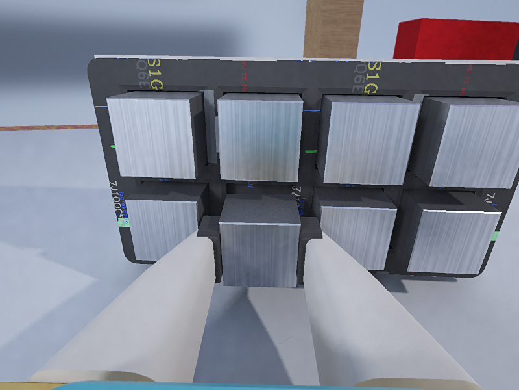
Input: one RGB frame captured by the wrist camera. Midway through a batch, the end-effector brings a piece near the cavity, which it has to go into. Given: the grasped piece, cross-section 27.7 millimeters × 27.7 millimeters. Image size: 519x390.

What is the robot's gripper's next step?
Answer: It's lined up and straight, so push it straight in.
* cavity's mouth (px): [260, 216]
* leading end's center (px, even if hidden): [260, 223]
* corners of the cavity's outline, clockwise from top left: [225, 184], [296, 186], [291, 246], [227, 243]
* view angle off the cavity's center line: 28 degrees
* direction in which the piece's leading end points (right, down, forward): [0.02, -0.43, 0.90]
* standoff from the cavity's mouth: 5 mm
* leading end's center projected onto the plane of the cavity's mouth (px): [261, 217]
